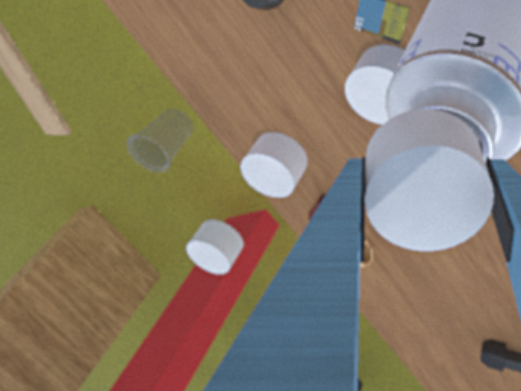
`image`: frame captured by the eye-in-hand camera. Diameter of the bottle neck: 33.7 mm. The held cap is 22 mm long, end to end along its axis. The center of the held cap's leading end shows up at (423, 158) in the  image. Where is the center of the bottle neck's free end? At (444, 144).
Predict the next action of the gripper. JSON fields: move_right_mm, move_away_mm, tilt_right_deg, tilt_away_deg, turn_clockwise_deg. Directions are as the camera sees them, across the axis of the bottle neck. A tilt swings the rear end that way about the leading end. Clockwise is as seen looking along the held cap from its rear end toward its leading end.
{"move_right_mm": 5.5, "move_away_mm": 2.6, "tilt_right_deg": -16, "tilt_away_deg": 15, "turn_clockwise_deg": 0}
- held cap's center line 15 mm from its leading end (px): (427, 186)
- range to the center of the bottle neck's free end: 20.2 cm
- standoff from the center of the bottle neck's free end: 12.6 mm
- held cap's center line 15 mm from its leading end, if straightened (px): (411, 191)
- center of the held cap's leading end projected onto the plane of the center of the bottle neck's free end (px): (431, 134)
